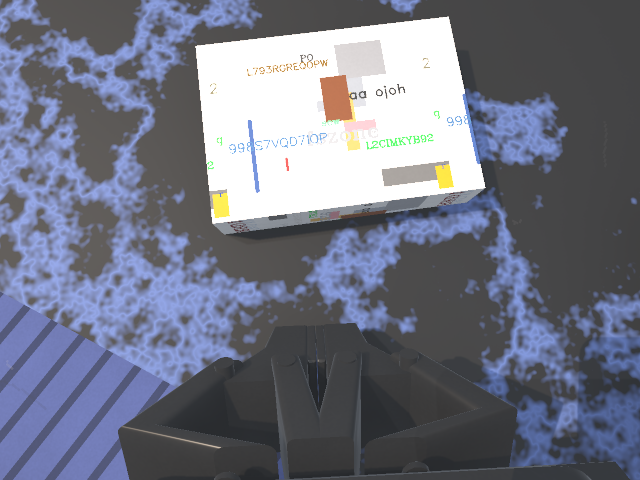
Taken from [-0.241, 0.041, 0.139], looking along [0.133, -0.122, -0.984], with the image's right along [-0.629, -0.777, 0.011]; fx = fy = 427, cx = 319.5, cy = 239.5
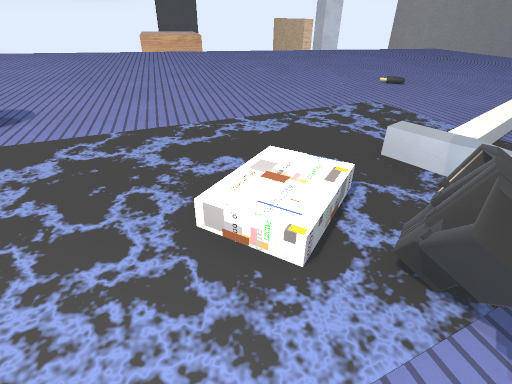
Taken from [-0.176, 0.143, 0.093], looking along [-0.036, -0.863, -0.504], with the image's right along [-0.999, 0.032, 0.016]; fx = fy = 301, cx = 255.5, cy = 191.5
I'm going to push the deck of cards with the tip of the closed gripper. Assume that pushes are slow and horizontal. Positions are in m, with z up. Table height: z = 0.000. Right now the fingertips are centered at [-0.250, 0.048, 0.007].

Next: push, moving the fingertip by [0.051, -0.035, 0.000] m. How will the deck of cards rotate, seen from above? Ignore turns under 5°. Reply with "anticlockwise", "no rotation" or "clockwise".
clockwise

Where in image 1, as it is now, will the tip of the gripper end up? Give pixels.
[302, 160]
